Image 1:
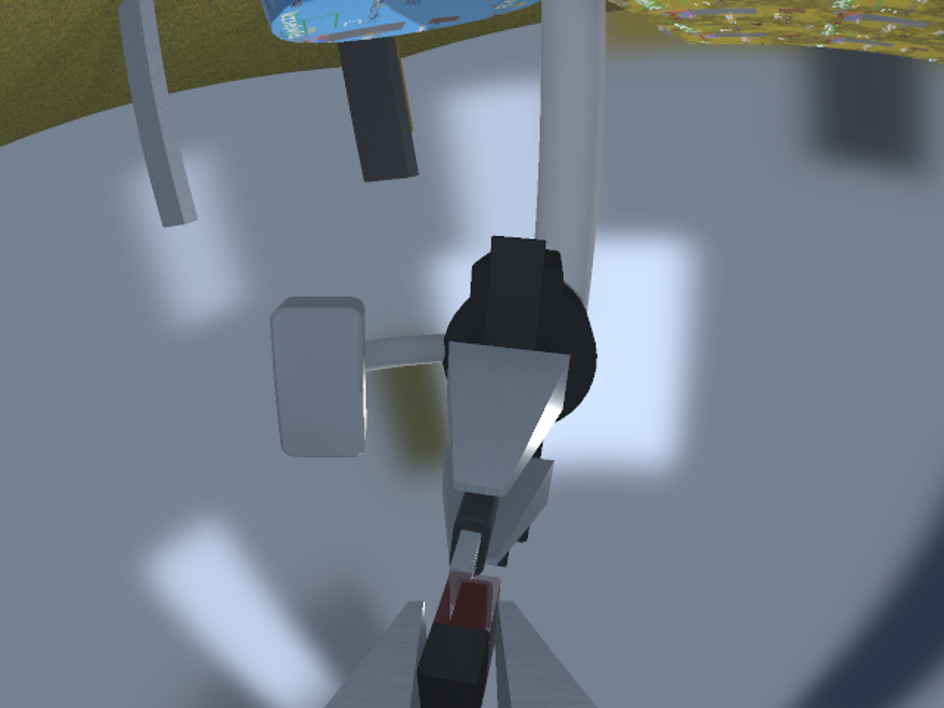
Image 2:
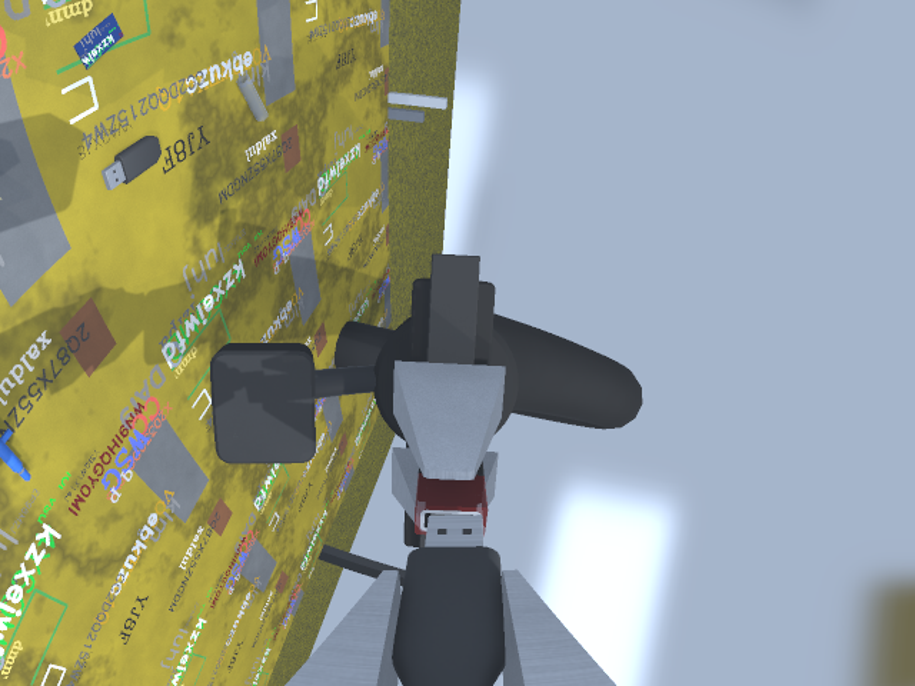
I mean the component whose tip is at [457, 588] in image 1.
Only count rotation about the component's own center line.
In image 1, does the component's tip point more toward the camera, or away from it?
toward
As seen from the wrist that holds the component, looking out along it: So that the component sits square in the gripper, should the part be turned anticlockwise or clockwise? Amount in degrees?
3° clockwise
